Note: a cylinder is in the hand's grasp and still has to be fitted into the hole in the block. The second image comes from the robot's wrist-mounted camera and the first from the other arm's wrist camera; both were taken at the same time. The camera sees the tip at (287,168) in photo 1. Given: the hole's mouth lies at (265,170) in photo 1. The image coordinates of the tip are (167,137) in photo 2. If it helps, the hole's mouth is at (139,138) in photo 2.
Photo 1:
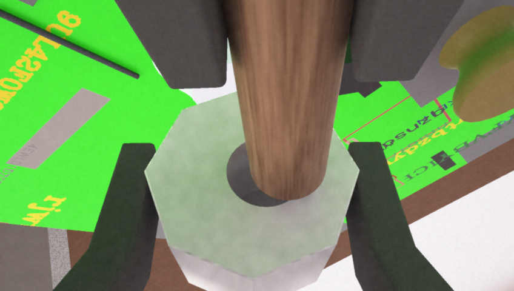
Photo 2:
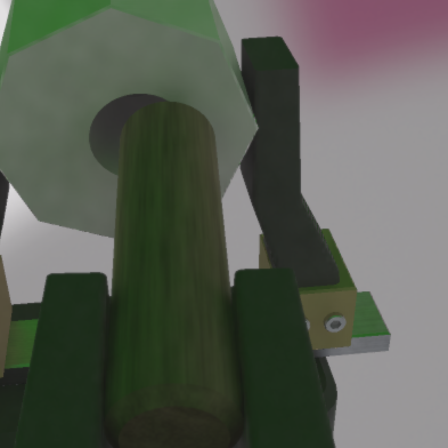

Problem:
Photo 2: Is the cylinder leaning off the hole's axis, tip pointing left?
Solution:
No

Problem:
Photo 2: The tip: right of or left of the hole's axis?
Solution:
Right
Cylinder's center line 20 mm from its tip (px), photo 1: (287,121)
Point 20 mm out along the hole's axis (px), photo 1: (268,122)
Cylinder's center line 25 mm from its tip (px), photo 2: (169,223)
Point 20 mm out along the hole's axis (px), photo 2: (146,204)
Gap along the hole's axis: 0.6 mm
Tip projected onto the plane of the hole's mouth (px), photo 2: (167,135)
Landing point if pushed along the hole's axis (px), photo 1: (287,170)

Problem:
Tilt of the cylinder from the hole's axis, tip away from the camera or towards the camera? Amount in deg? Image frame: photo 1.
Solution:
1 degree away
